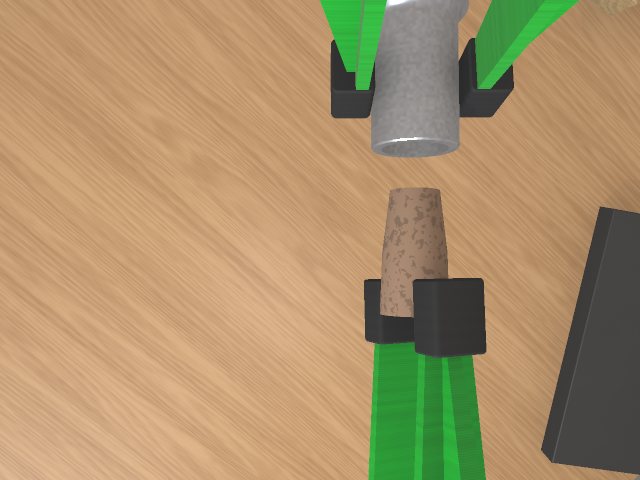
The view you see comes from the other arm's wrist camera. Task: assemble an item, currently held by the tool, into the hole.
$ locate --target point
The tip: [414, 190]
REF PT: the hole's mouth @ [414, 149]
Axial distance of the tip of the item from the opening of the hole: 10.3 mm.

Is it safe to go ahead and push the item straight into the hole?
Yes. It's lined up and straight, so guide it straight in.

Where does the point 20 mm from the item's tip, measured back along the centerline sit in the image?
[414, 272]

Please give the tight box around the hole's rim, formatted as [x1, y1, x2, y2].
[381, 141, 448, 156]

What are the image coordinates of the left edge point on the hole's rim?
[381, 150]

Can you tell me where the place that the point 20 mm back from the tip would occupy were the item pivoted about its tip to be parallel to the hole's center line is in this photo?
[415, 272]

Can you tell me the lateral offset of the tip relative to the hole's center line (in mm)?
0.2 mm
